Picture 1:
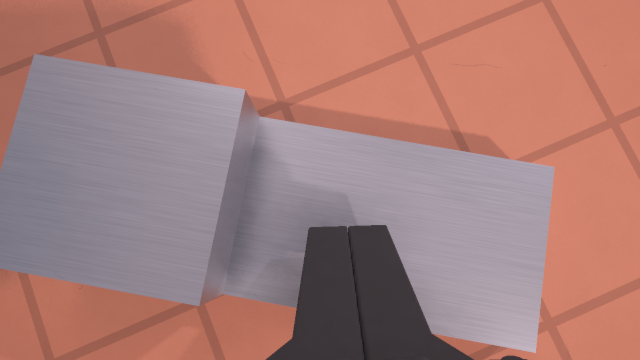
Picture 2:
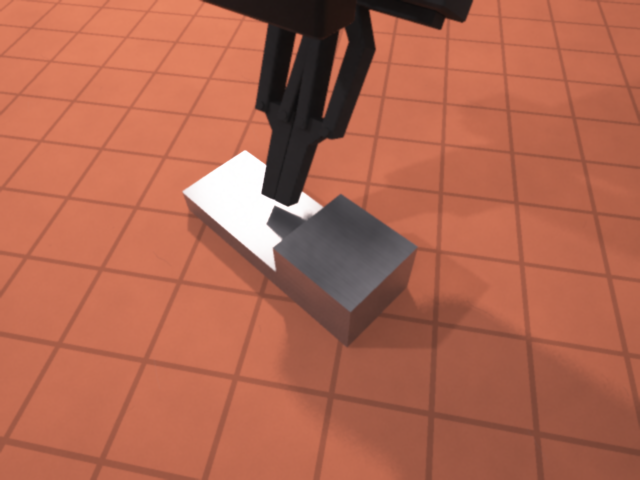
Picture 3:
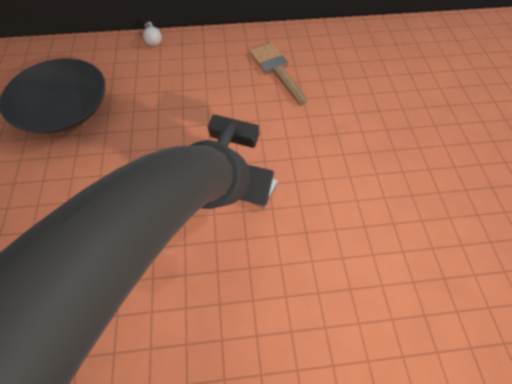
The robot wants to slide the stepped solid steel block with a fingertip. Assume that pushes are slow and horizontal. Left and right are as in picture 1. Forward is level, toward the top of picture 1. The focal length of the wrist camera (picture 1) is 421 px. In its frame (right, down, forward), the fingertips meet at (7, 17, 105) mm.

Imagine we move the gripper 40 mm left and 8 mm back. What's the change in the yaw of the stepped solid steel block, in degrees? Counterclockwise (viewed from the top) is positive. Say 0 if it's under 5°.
-9

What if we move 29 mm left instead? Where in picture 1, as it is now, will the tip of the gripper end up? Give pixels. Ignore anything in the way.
(231, 247)

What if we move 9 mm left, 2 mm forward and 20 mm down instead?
(315, 240)

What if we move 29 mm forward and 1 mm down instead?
(346, 134)

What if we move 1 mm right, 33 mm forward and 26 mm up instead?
(355, 84)
